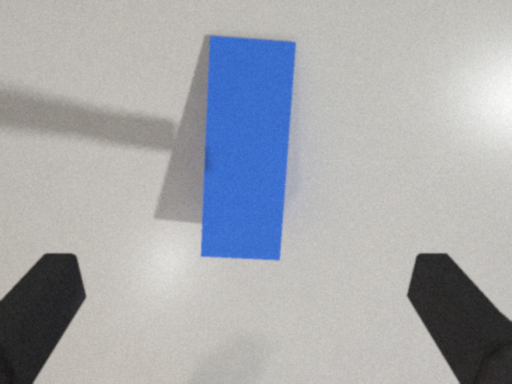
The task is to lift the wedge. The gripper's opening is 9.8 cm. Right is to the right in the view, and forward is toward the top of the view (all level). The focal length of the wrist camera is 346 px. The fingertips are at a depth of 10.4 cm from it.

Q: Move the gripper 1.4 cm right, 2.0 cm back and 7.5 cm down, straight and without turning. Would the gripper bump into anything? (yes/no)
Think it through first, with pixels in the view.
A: Path of the gripper's tip: (248, 275) to (276, 215)
Height above the table: 10.4 cm to 2.9 cm
Nothing is in the way.
Answer: no

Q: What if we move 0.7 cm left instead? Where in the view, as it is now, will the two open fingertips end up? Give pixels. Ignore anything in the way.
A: (59, 276) and (388, 275)

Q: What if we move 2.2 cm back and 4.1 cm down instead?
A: (135, 257) and (361, 257)

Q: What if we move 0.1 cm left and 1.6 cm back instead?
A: (90, 318) and (399, 317)

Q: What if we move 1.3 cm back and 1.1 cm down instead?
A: (104, 285) and (390, 284)

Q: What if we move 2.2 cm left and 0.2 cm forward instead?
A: (6, 271) and (339, 270)

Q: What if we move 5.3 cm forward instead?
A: (35, 91) and (451, 95)
